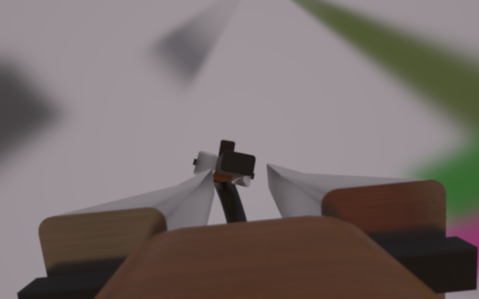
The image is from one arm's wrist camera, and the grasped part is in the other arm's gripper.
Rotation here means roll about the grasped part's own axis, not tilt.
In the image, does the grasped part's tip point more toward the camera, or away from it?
Toward
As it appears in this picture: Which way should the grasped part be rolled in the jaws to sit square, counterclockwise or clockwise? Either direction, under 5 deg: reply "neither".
neither
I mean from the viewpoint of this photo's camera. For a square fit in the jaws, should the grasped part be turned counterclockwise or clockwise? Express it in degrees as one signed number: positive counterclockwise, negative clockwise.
-3
